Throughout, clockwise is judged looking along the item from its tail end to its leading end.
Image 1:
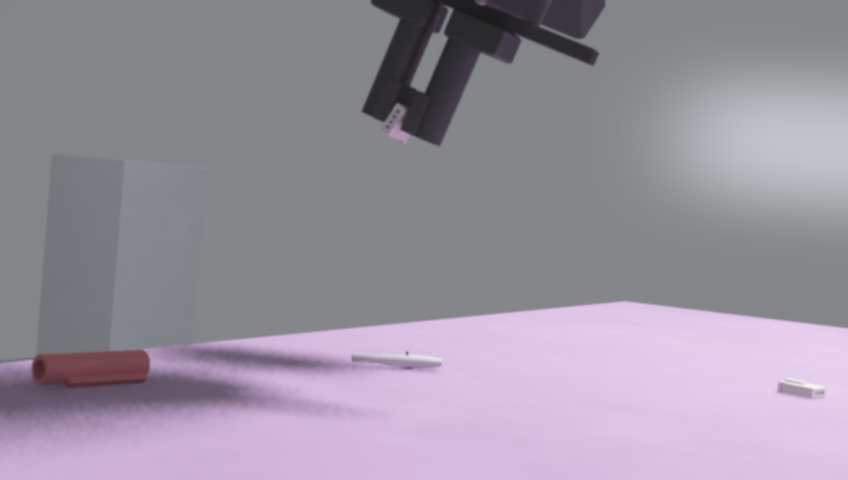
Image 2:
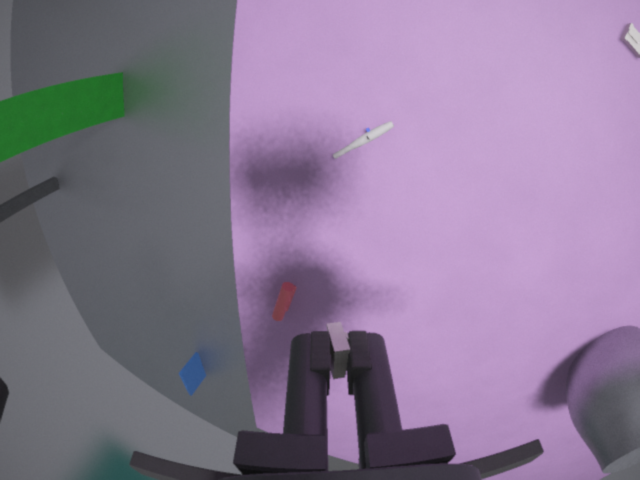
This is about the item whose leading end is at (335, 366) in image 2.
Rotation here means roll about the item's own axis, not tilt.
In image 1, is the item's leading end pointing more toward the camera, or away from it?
Toward

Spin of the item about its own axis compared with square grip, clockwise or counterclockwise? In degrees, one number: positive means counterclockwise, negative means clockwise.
10

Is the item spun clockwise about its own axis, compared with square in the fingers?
No
